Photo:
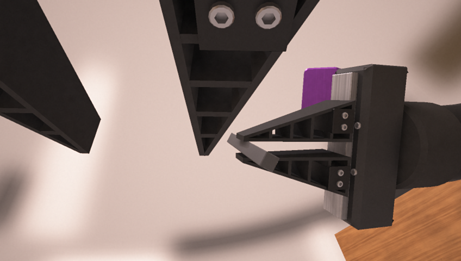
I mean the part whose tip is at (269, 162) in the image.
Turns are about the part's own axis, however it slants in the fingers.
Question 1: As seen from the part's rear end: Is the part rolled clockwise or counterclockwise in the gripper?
Counterclockwise

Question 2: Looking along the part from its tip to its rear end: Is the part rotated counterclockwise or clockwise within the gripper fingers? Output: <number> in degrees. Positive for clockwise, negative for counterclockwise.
27

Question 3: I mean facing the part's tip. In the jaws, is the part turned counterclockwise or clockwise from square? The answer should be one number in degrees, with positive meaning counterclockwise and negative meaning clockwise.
-27

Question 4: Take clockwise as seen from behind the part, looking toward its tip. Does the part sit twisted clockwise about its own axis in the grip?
No
